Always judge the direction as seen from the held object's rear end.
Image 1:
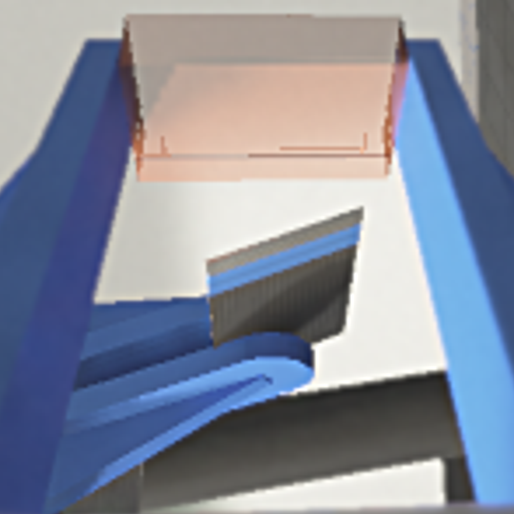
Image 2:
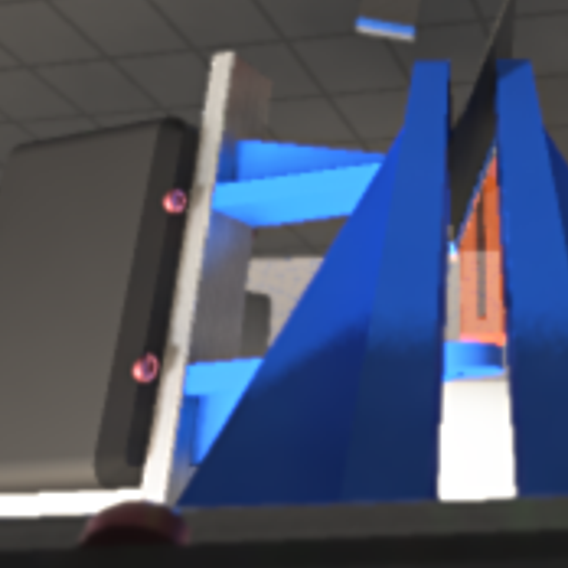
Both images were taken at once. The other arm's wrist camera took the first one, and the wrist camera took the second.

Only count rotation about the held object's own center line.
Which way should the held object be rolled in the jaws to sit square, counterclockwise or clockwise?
Counterclockwise
